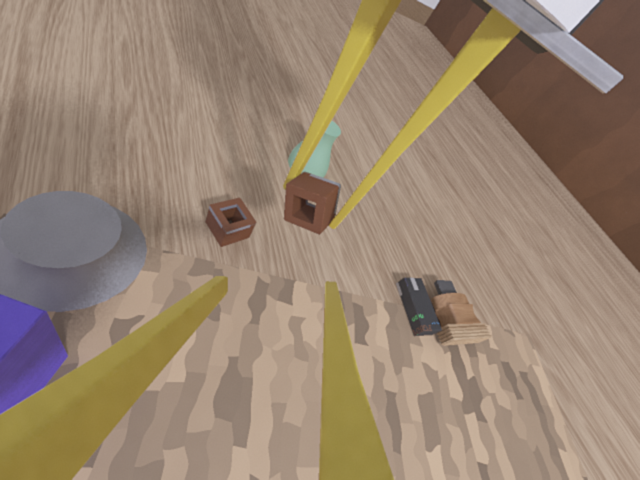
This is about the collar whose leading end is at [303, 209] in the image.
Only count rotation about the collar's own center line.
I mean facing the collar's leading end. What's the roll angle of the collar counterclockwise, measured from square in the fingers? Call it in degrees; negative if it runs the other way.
22

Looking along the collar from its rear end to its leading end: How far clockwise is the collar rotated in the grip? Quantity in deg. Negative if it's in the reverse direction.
22

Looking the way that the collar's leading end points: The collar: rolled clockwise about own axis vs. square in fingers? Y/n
Yes

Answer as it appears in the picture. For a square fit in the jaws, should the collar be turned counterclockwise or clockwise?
Clockwise
